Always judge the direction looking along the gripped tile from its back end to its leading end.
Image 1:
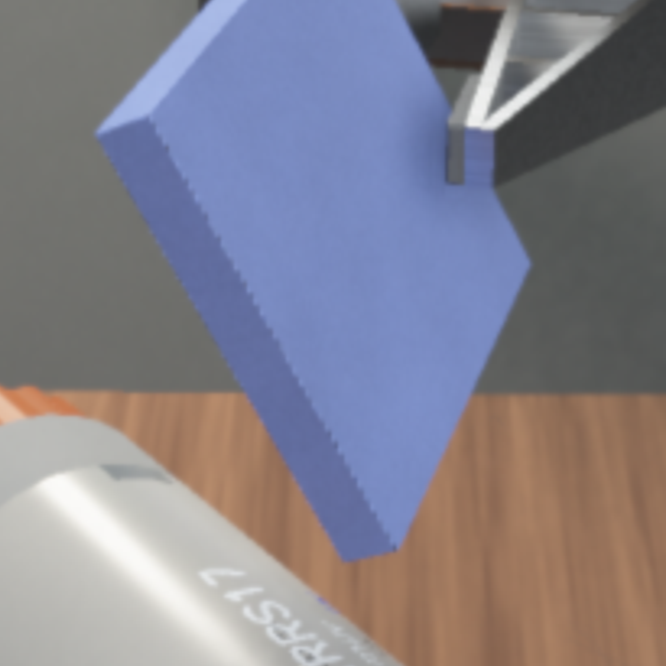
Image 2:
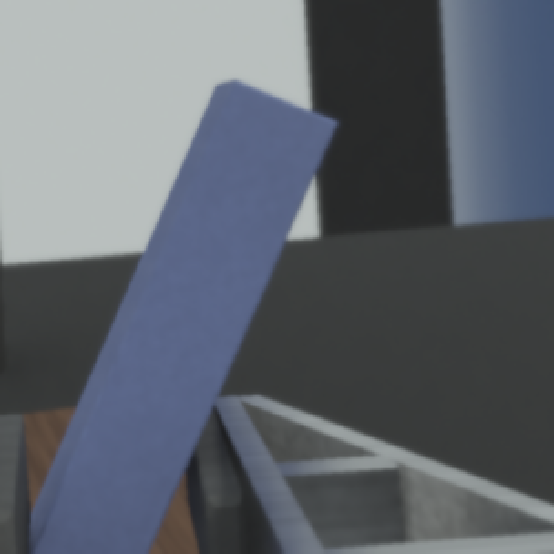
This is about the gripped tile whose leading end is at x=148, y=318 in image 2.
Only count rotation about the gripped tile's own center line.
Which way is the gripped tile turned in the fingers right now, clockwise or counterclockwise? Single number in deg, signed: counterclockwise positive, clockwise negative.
-27
